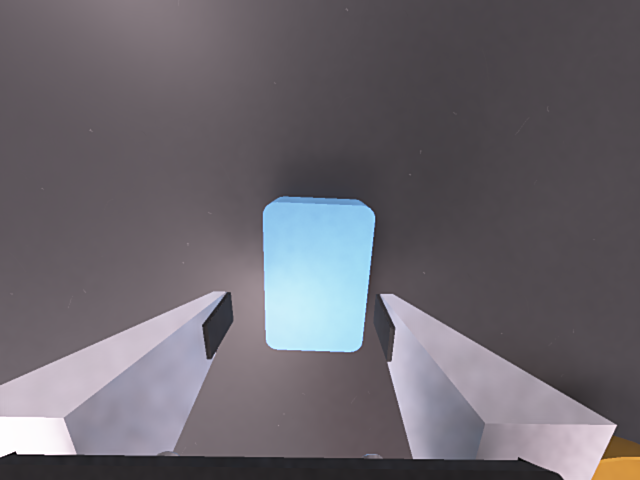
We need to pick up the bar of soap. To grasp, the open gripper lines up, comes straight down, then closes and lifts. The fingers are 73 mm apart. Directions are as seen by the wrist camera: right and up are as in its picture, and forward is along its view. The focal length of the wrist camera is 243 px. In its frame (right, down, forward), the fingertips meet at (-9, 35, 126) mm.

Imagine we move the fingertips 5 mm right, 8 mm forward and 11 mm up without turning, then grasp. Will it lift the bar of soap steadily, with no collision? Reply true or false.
false

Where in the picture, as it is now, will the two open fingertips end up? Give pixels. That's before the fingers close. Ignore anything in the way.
(247, 282) and (379, 284)

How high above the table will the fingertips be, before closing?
29 mm

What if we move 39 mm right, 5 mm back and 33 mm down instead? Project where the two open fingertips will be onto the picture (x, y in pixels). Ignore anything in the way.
(308, 375) and (454, 377)

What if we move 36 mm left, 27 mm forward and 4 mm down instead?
(189, 301) and (306, 302)

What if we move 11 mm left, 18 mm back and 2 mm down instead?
(192, 322) and (358, 325)

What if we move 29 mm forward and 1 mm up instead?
(249, 293) and (364, 294)

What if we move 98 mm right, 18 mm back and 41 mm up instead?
(441, 225) and (606, 228)

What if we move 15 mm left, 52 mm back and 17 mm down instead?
(119, 410) and (362, 413)
